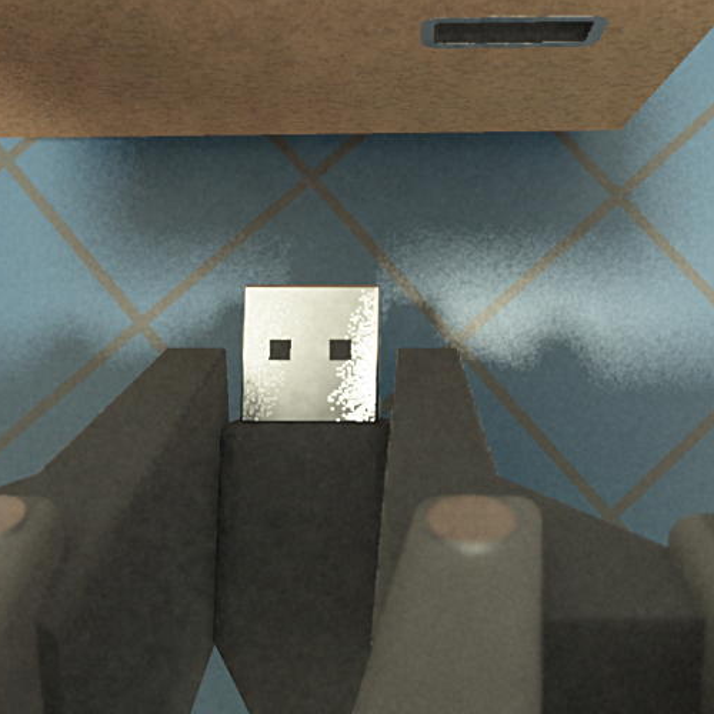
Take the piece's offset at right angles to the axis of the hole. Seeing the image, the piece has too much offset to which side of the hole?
The left
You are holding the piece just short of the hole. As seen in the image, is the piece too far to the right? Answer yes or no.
No
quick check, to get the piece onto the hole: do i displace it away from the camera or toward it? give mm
toward the camera, 13.8 mm
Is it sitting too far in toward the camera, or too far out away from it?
Too far out away from it
